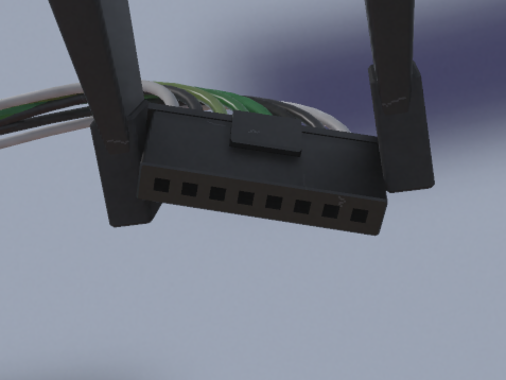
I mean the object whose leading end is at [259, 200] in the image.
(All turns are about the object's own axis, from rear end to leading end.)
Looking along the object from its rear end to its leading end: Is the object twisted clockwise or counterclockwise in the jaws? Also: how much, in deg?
counterclockwise, 19°

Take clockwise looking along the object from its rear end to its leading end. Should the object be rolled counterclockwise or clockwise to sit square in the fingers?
clockwise

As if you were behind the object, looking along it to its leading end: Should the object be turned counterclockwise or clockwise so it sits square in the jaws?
clockwise

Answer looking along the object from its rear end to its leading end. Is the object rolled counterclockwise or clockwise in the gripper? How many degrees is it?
counterclockwise, 19°
